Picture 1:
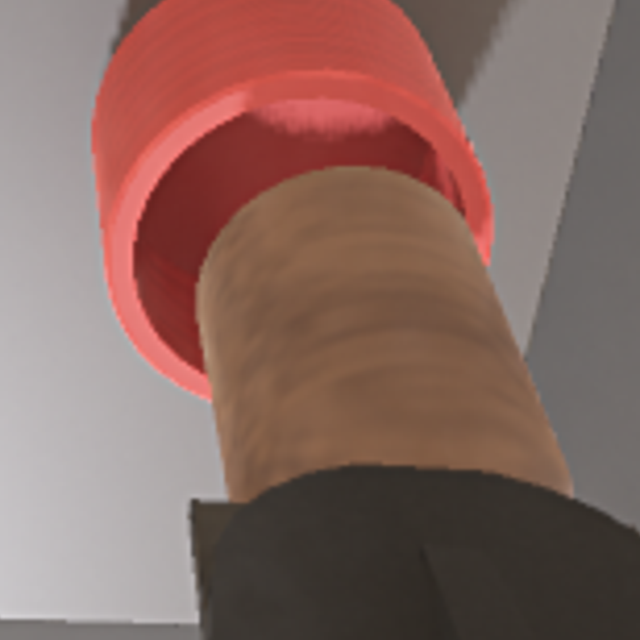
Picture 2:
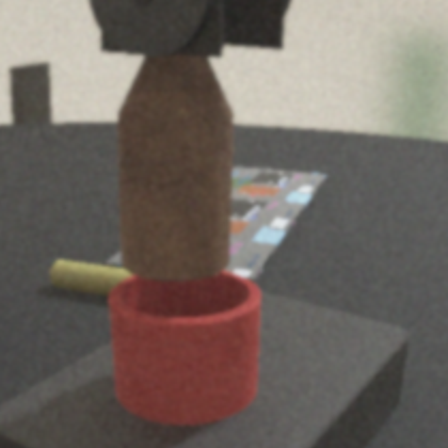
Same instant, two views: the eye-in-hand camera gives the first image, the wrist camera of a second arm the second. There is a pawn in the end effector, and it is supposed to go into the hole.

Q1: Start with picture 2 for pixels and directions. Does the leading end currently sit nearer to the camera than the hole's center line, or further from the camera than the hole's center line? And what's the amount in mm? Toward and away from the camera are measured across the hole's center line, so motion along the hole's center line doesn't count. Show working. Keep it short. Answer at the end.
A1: Picture 2: leading end at (175, 262), hole at (184, 291)
Picture 1: leading end at (337, 291), hole at (299, 253)
Let g be the gap along the axis, d the offset away from picture 2's camera, and s the offset to the right in picture 2
s ≈ -1.6 mm
In picture 2 it looks 5.3 mm out along the axis: 0.93 g + 0.37 d = 5.3
In picture 1 it looks 3.3 mm out along the axis: 0.51 g + 0.83 d + 0.22 s = 3.3
Solving: g = 5.2 mm, d = 1.2 mm
=> further, 1.2 mm

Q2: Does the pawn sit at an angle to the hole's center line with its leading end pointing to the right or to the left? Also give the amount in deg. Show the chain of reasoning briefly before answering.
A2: Leading end at (175, 262)
30 mm back along its center line: (175, 101)
If it were straight, that would be at (174, 101)
The difference has a component of 1.1 px to the right
At about 5.82 px/mm, that's 1.1 / 5.82 = 0.2 mm
Its back end leans asin(0.2 / 30) = 0° that way
=> 0°

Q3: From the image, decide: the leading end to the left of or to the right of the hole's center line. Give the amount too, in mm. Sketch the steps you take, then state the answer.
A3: Leading end at (175, 262), hole at (184, 291)
Gap along the axis ≈ 5.3 mm
Pushed straight in, it lands at (176, 289)
Its miss has a component of 8.8 px to the left
Scale that way ≈ 5.32 px/mm
Offset = 8.8 / 5.32 = 1.7 mm
=> left, 1.7 mm
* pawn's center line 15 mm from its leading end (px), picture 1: (370, 410)
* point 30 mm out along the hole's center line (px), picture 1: (365, 496)
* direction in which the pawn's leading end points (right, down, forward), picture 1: [-0.03, -0.61, 0.79]
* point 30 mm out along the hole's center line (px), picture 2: (184, 131)
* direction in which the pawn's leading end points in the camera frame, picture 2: [-0.03, 0.87, 0.49]
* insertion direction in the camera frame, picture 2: [-0.03, 0.87, 0.50]
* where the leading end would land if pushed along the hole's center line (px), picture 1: (327, 255)
